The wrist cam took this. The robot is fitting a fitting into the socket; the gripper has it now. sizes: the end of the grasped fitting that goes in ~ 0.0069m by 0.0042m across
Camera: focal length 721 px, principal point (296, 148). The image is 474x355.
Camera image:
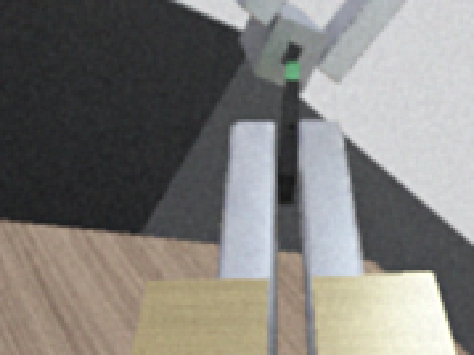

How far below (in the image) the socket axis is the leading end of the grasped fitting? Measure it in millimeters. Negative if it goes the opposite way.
3.3
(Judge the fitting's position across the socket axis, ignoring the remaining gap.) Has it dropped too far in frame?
Yes
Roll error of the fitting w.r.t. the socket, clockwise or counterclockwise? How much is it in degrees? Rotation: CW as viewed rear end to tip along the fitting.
Unclear from this view: somewhere between 3.0 degrees clockwise and 27.0 degrees counterclockwise. A closer look or another angle would help.
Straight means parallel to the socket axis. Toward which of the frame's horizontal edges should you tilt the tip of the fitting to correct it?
Toward the bottom edge
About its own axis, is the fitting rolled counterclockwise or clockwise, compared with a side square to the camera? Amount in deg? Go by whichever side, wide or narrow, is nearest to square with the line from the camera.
Can't tell exactly from this view: probably between 7.0 degrees clockwise and 23.0 degrees counterclockwise. A closer look or another angle would help.
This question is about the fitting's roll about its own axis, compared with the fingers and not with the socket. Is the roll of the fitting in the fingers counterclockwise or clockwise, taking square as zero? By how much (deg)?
Can't tell exactly from this view: somewhere between 30.0 degrees clockwise and 1.0 degrees counterclockwise. A closer look or another angle would help.
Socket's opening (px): (291, 55)
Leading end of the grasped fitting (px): (292, 71)
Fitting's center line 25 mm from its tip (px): (290, 111)
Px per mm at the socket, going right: 3.0
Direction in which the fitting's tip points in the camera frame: [0.02, -0.55, 0.83]
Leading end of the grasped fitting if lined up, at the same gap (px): (295, 61)
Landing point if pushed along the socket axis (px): (288, 65)
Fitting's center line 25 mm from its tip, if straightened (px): (307, 95)
